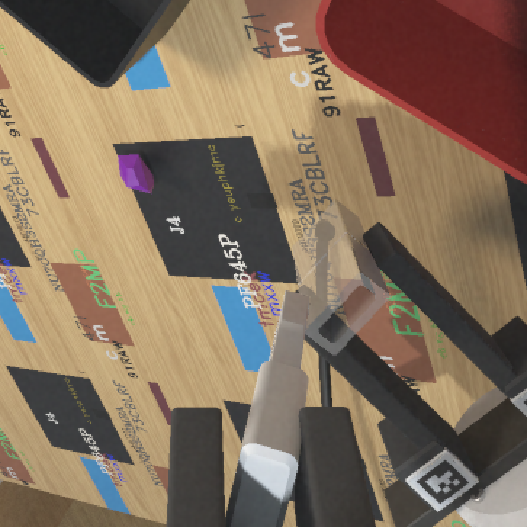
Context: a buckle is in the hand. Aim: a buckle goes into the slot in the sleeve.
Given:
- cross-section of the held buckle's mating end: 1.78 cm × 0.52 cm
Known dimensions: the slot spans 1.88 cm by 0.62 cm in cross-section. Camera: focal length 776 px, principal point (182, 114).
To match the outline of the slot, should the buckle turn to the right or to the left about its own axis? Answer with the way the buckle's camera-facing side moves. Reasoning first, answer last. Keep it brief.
Across its tip, its midline runs from (277, 324) to (302, 330)
Matched to the slot, that would run from (279, 319) to (299, 335)
So it's rolled about 28° to the left
Answer: Right
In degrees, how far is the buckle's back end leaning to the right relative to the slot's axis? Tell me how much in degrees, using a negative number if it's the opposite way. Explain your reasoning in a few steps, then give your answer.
Tip at (289, 327)
50 mm back along its center line: (256, 509)
If it were straight, that would be at (307, 496)
The difference has a component of 52.7 px to the left
At about 7.01 px/mm, that's 52.7 / 7.01 = 7.5 mm
Its back end leans asin(7.5 / 50) = 9° that way, so its tip points to the right
Answer: -9
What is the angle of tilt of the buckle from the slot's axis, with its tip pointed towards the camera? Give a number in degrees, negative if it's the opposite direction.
2
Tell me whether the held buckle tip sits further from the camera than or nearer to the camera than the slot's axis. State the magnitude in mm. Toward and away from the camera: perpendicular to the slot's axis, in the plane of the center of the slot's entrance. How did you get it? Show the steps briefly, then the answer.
Tip at (289, 327), slot at (346, 314)
Gap along the axis ≈ 55.8 mm
Pushed straight in, it lands at (279, 230)
Its miss has a component of 94.1 px nearer to the camera
Scale that way ≈ 3.39 px/mm
Offset = 94.1 / 3.39 = 27.8 mm
Answer: 27.8 mm nearer
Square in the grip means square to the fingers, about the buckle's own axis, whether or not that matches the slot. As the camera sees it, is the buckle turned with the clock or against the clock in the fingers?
with
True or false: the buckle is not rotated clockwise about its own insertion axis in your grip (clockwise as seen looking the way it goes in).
False
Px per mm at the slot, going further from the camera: 3.3
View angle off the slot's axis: 27°
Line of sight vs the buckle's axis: 31°
